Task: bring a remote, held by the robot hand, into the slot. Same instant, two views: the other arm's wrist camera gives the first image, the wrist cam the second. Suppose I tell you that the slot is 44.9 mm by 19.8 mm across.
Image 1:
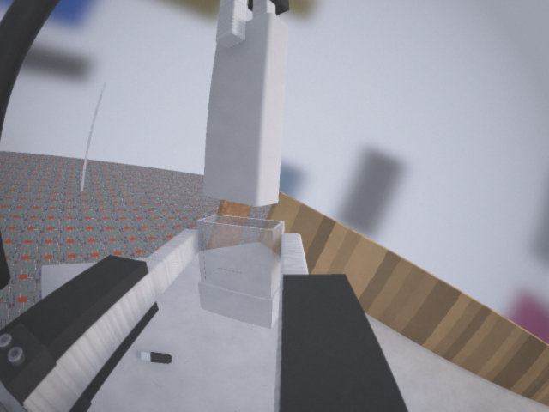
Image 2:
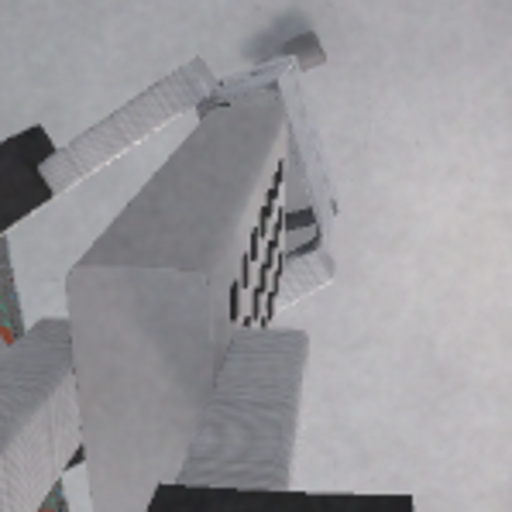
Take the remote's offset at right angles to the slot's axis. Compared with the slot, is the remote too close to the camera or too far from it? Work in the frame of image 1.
Too close
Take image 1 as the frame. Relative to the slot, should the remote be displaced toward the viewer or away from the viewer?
Away from the viewer
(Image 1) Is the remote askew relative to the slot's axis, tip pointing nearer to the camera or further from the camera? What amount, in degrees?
Further, 2.7°
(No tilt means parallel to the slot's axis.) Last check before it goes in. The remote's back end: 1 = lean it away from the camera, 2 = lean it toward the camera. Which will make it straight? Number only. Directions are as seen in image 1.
1
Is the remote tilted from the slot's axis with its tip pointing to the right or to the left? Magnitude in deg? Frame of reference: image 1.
Left, 1.1°
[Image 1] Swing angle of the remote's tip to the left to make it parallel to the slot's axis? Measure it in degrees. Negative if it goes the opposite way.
-1.1
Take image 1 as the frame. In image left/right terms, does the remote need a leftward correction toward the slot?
No
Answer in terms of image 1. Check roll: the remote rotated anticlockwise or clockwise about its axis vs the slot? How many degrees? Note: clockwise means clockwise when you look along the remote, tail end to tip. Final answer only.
Clockwise, 18.0°
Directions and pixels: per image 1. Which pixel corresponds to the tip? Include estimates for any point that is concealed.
(238,198)
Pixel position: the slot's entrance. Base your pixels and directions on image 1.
(240,221)
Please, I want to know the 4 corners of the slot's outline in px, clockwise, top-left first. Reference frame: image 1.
(199,220), (217,214), (281,221), (271,229)
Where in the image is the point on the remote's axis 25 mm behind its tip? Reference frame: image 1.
(240,154)
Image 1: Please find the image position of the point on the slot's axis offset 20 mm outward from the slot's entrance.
(240,187)
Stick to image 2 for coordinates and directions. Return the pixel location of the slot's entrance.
(263,179)
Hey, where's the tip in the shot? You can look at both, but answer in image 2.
(247,195)
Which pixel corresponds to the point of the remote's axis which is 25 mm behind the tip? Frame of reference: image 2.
(232,228)
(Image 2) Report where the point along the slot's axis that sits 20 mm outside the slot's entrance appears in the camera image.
(256,198)
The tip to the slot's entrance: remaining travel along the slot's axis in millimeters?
14 mm
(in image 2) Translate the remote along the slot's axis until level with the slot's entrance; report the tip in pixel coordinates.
(253,183)
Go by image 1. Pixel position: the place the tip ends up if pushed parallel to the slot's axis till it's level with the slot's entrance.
(238,222)
